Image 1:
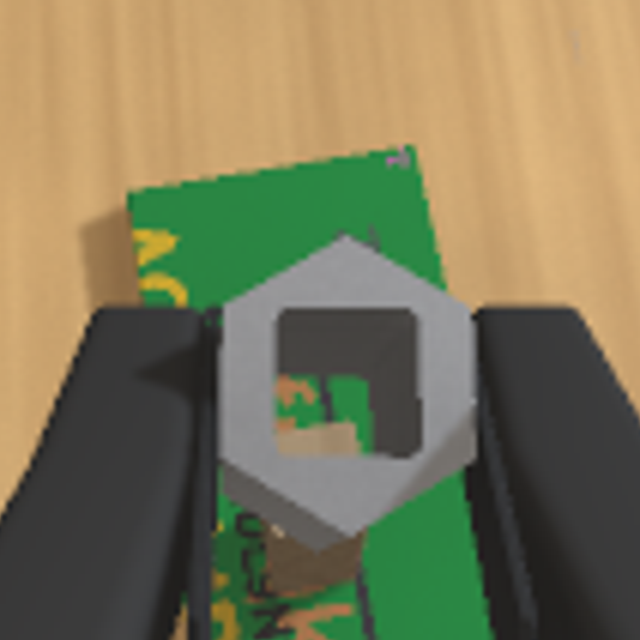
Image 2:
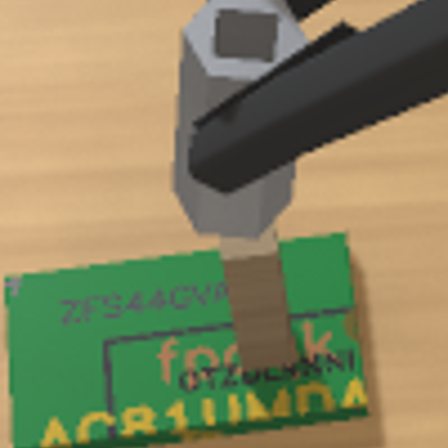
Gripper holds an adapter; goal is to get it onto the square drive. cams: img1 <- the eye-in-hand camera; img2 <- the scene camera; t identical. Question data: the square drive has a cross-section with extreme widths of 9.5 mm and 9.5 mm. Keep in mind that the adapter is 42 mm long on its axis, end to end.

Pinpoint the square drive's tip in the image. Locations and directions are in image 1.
(314, 477)

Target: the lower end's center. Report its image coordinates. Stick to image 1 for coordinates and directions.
(315, 434)

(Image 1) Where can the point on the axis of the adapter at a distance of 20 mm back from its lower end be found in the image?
(328, 413)

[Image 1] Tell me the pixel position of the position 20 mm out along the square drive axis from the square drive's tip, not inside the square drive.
(320, 427)

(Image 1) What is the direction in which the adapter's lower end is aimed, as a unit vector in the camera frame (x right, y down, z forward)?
[-0.03, 0.36, 0.93]

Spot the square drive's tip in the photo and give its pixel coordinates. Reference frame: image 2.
(247, 233)

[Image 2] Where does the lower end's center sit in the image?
(232, 195)

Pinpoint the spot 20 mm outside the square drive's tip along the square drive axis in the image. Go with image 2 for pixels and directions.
(235, 162)

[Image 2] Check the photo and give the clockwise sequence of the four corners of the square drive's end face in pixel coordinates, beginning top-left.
(216, 213), (272, 206), (277, 252), (221, 260)

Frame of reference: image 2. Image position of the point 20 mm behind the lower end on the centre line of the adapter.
(238, 121)

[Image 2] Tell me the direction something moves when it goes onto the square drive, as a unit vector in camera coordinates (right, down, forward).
[0.05, 0.66, 0.75]

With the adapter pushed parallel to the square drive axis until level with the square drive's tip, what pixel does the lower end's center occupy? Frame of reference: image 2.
(238, 233)

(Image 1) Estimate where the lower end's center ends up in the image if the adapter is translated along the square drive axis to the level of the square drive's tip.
(312, 462)

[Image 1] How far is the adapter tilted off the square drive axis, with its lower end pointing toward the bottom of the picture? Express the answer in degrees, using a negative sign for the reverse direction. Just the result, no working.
-8

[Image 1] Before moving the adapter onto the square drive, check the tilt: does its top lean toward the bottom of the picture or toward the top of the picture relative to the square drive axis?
Down

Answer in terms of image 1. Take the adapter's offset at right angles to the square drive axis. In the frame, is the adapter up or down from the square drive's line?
It's up from the line in the frame.

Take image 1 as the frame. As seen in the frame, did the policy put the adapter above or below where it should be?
Above

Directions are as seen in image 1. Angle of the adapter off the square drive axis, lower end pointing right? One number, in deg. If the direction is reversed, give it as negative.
-2

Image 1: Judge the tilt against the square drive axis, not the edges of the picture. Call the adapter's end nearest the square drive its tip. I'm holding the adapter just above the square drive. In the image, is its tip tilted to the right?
No

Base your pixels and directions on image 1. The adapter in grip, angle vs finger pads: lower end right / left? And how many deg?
2° left

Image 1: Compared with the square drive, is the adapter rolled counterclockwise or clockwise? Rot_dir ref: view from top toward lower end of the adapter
Clockwise

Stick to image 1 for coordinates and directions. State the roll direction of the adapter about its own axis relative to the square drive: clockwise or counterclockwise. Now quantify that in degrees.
10° clockwise
